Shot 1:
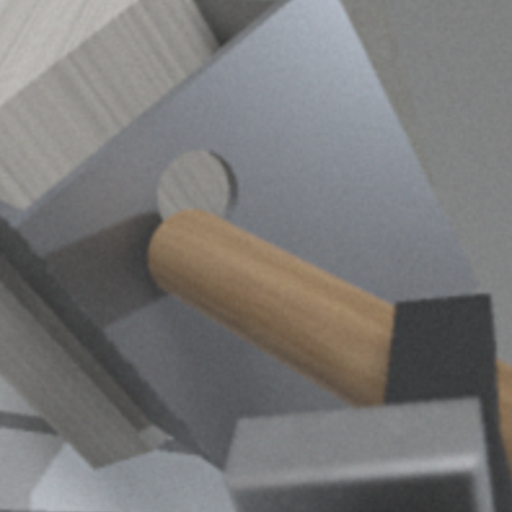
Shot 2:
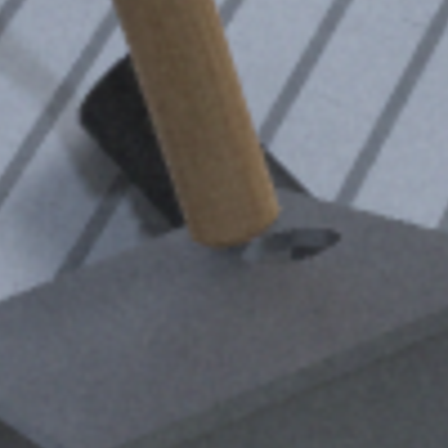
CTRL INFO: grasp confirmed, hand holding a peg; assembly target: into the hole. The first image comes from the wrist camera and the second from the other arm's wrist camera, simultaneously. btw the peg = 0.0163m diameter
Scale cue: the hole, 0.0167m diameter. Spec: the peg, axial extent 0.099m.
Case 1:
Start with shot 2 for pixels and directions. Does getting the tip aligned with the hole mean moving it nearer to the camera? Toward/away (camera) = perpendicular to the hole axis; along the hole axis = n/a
yes
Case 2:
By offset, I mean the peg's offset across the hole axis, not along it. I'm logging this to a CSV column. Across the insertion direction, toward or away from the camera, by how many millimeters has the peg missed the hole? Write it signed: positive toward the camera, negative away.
-5.8
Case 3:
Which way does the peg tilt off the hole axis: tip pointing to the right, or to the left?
right
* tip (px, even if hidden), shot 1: (183, 249)
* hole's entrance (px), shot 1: (199, 196)
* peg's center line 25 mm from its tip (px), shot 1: (261, 293)
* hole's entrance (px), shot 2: (290, 245)
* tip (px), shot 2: (237, 232)
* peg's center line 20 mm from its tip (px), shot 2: (205, 131)
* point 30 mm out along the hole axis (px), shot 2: (258, 82)
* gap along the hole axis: 2.5 mm
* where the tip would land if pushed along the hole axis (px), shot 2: (240, 245)
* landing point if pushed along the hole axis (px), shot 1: (176, 246)
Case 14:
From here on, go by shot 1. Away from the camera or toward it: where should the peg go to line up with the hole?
Away from it
